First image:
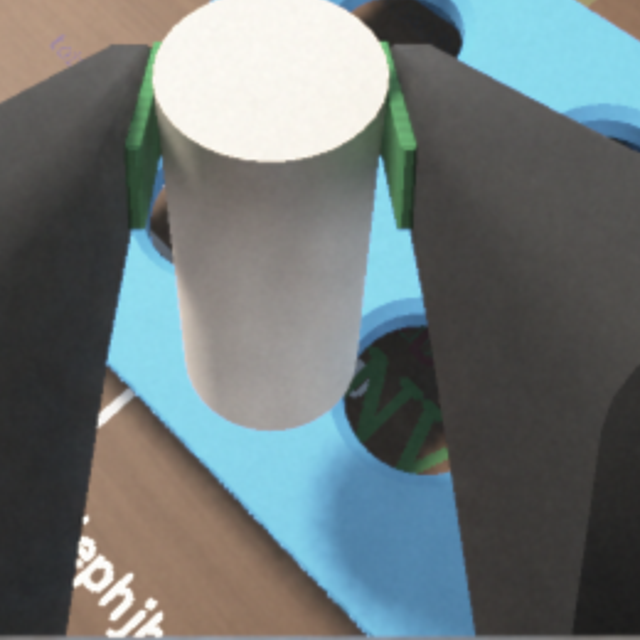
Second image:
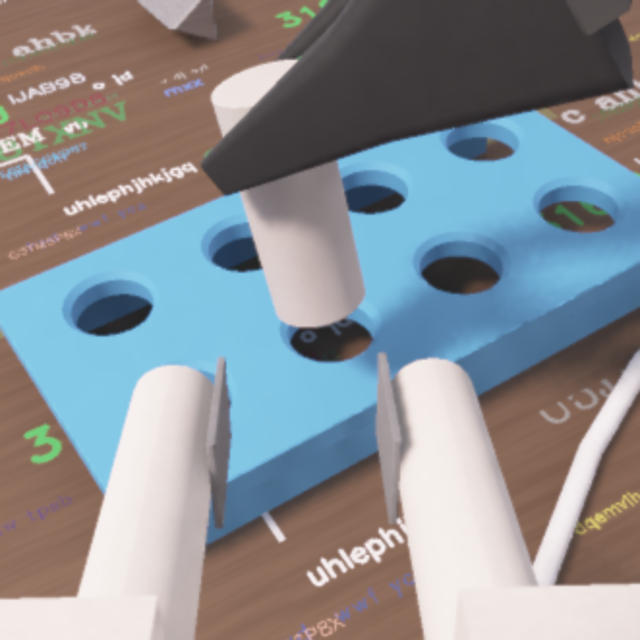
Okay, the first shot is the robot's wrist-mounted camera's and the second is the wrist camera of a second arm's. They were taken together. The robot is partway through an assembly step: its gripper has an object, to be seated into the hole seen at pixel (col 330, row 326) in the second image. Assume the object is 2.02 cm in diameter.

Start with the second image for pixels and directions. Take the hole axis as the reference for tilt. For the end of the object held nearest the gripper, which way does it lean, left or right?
left

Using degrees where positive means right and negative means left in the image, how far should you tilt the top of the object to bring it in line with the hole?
10°

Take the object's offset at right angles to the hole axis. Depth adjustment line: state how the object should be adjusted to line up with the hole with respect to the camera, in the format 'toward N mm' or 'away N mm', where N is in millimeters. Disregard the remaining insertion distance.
away 18.2 mm

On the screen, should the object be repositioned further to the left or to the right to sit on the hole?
It should be repositioned further to the right.

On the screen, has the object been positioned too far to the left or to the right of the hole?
It has been positioned too far to the left.

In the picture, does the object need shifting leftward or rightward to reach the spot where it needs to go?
It needs shifting rightward.

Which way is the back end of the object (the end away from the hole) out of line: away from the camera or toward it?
Away from the camera

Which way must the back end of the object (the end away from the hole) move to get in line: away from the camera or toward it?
Toward it

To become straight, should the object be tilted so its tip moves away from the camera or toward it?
It should be tilted so its tip moves away from the camera.
